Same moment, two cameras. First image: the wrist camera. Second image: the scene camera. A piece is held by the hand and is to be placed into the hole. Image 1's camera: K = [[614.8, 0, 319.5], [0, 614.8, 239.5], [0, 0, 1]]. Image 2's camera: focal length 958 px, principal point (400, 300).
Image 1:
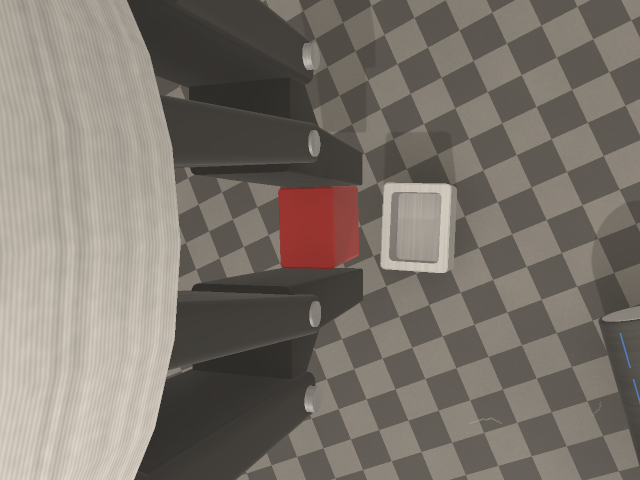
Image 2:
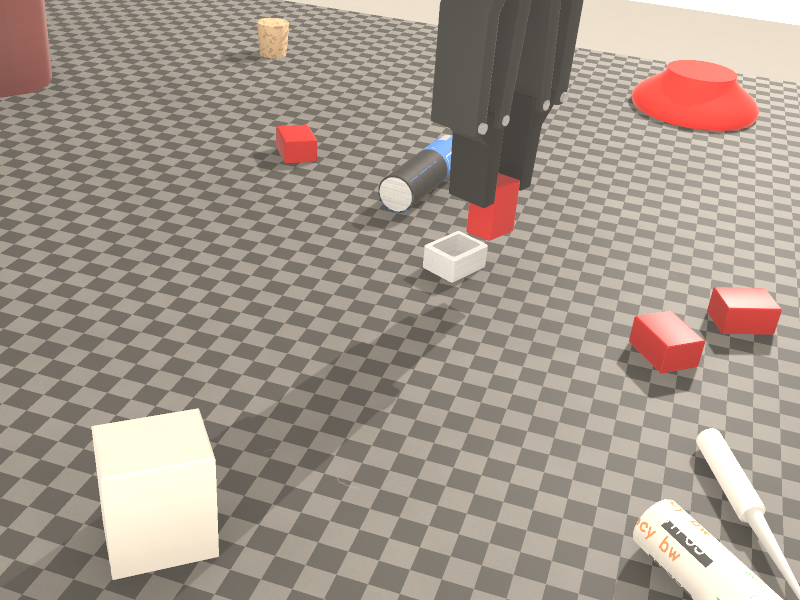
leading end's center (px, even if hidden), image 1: (334, 221)
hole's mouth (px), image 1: (414, 227)
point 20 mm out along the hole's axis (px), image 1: (398, 228)
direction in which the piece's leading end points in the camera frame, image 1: [0.30, -0.10, 0.95]
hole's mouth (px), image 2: (456, 245)
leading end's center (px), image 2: (489, 231)
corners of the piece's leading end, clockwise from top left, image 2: (466, 232), (490, 222), (512, 231), (489, 241)
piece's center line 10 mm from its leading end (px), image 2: (492, 211)
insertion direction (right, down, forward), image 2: [-0.07, 0.85, 0.52]
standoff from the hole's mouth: 15.3 mm
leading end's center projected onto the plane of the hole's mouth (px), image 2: (485, 261)
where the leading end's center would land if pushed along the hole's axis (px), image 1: (351, 221)

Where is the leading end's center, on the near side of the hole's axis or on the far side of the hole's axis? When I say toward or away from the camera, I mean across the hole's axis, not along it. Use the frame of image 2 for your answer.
near side

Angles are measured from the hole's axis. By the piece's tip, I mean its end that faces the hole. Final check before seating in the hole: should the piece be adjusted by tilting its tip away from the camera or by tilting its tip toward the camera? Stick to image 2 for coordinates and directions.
It should be adjusted by tilting its tip 5.0° away from the camera.

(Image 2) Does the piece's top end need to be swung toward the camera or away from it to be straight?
The top end needs to be swung toward the camera.

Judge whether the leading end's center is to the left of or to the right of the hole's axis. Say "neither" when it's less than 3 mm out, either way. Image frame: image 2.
right

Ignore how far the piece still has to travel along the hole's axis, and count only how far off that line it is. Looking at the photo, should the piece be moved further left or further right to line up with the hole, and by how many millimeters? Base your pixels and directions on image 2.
Further left, 14.6 mm

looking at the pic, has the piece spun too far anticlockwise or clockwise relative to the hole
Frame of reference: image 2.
anticlockwise

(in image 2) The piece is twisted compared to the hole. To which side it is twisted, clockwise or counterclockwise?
Counterclockwise
